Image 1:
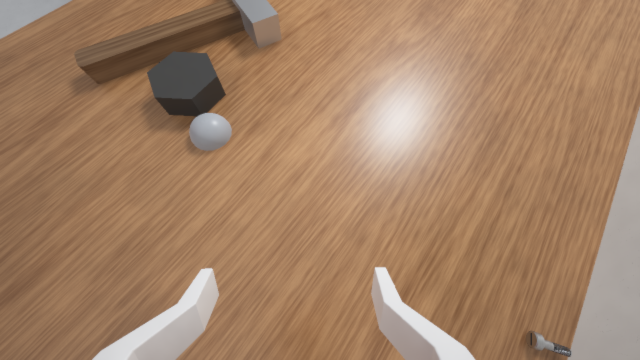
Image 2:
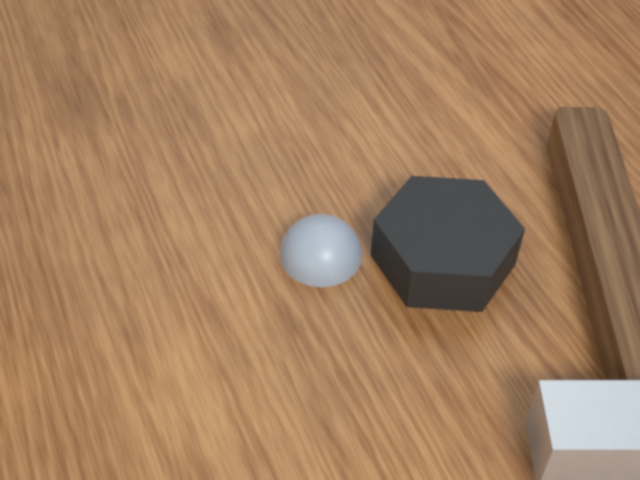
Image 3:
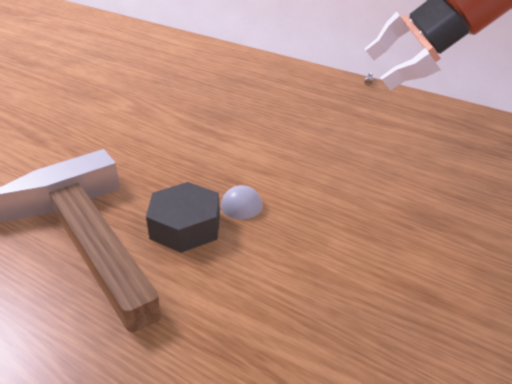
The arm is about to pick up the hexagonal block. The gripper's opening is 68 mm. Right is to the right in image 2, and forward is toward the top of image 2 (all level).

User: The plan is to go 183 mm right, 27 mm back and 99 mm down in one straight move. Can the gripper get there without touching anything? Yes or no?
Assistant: No
